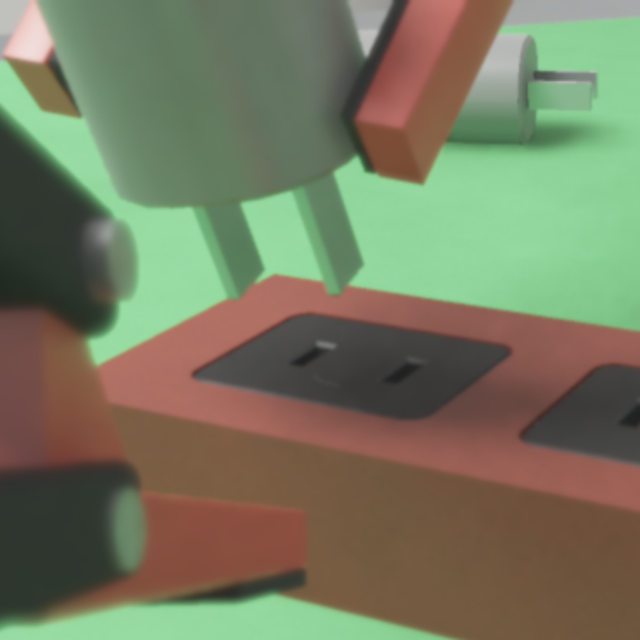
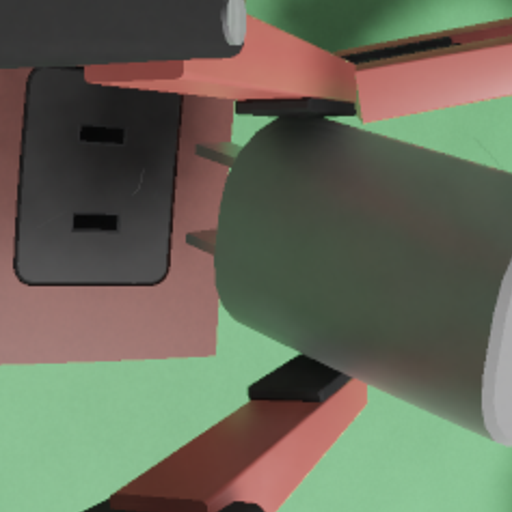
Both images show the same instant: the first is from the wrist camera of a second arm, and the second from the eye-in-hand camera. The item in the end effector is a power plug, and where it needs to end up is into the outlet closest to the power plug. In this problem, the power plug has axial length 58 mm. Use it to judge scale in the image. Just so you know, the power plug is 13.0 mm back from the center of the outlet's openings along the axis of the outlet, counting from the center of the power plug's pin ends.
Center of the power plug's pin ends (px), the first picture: (297, 284)
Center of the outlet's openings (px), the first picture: (355, 362)
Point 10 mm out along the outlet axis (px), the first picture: (350, 281)
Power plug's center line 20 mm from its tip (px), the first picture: (234, 113)
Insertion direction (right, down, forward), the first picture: [0.00, 0.90, 0.43]
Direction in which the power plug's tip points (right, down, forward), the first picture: [0.23, 0.81, 0.54]
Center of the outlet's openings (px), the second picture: (99, 178)
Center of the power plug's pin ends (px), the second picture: (205, 191)
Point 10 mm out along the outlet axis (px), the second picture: (127, 185)
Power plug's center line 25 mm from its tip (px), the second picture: (334, 242)
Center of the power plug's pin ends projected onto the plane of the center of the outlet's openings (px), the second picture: (165, 182)
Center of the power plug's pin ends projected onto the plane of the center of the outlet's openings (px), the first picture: (305, 394)
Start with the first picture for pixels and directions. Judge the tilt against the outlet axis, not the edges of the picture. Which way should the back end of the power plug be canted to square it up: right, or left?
It should be canted right.
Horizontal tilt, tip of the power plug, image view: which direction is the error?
Right
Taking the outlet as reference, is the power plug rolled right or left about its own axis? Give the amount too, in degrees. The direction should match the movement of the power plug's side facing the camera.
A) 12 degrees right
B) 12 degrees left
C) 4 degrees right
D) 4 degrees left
C
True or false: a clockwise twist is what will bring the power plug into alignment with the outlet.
True
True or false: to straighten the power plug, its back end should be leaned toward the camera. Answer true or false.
false
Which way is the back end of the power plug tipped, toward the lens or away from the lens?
Toward the lens
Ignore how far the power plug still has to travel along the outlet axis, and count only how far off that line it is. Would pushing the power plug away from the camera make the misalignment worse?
No
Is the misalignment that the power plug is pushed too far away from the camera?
No
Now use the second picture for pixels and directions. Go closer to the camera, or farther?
Closer.
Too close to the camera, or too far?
Too far.
